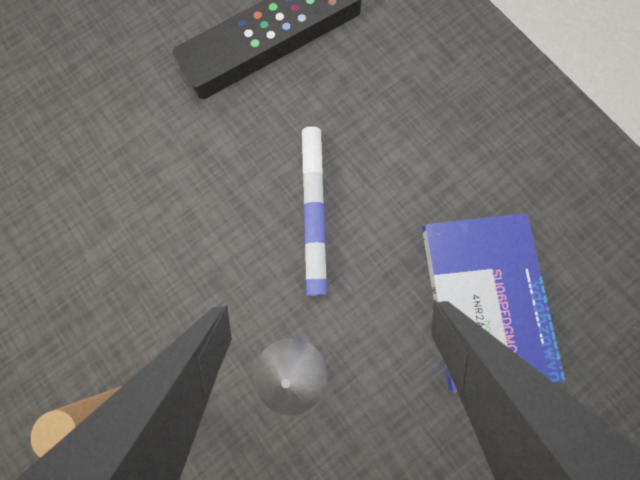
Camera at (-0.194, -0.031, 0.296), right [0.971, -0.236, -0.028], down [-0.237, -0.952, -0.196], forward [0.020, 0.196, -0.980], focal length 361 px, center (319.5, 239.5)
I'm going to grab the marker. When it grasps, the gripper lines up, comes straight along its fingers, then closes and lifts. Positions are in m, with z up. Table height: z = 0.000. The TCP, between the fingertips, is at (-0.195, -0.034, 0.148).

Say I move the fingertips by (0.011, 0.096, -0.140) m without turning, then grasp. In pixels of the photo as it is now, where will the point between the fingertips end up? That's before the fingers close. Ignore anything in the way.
(315, 198)

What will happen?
It's held firmly, and lifts cleanly.

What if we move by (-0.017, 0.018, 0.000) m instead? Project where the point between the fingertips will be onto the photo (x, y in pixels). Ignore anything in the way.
(280, 285)

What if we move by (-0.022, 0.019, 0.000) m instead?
(266, 285)

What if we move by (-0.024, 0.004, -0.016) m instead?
(274, 323)

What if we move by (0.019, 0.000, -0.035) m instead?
(367, 309)

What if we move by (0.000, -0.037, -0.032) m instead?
(349, 396)

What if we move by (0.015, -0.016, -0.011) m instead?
(374, 349)

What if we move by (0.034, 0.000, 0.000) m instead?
(413, 299)

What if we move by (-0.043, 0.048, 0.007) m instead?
(198, 229)
